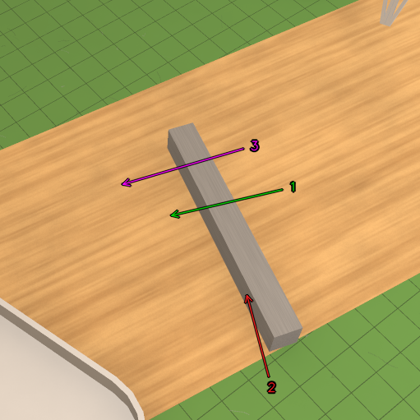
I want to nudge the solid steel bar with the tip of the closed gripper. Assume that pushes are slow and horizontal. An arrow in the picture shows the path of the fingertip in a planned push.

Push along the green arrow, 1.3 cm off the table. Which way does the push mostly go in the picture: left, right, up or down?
left

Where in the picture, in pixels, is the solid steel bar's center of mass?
(228, 228)

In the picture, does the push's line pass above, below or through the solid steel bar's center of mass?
Above it

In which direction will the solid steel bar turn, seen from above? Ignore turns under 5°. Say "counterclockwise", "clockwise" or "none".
counterclockwise
